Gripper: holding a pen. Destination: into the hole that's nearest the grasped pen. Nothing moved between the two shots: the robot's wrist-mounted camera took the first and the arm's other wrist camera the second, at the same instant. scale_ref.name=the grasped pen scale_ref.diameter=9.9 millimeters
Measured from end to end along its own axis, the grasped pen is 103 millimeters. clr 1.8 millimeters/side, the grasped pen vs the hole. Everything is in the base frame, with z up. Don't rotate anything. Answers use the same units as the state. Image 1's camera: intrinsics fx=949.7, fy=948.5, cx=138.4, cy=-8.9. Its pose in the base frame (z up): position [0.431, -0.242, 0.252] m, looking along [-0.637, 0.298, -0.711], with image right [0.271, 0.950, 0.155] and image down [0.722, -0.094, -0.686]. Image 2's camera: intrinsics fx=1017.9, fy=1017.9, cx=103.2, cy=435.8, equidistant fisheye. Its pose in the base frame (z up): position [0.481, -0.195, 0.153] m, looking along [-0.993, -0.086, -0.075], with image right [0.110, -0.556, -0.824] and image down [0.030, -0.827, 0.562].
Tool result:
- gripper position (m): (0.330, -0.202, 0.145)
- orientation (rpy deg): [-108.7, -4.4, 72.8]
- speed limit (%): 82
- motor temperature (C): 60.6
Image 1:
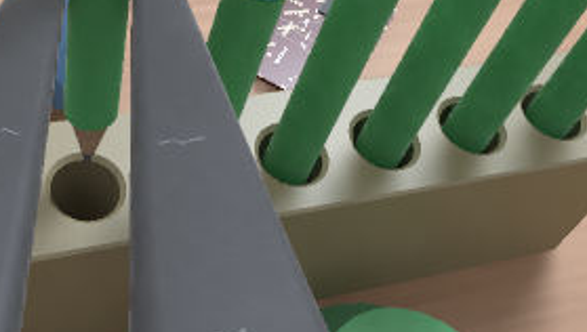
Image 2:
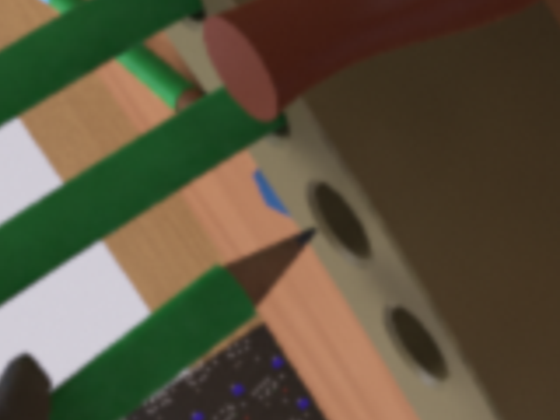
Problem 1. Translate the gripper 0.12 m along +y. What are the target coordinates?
(0.330, -0.082, 0.145)
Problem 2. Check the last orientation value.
[-108.7, -4.4, 72.8]
